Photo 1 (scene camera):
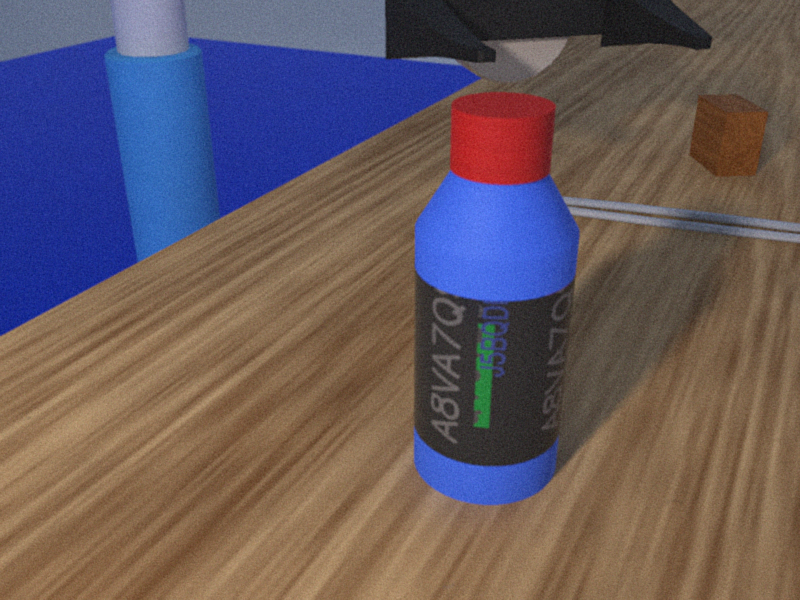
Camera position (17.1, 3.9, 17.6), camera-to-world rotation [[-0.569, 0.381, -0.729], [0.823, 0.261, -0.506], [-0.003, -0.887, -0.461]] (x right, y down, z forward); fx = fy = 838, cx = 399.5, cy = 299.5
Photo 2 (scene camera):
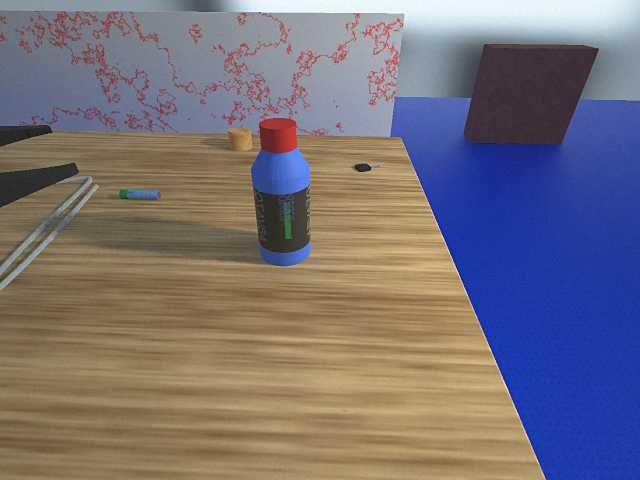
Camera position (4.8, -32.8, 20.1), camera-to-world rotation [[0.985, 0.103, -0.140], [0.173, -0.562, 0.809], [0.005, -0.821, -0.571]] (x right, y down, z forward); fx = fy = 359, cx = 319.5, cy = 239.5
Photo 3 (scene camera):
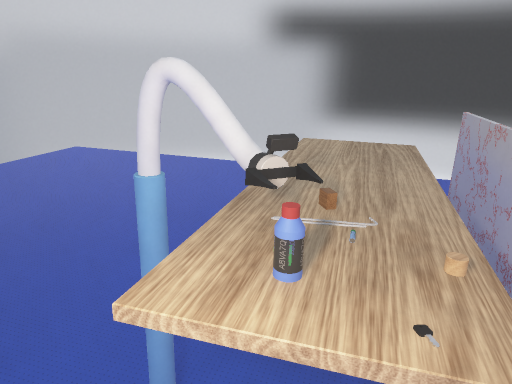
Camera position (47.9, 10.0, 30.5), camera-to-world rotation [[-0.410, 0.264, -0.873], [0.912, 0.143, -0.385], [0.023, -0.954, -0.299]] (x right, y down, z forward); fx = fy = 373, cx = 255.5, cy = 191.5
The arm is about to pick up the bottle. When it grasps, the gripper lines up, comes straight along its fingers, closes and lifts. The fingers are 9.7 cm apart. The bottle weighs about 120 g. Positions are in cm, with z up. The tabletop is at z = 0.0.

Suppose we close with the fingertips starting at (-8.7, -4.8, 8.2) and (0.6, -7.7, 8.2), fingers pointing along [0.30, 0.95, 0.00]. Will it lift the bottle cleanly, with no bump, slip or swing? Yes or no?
Yes

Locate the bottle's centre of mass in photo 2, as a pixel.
(282, 202)
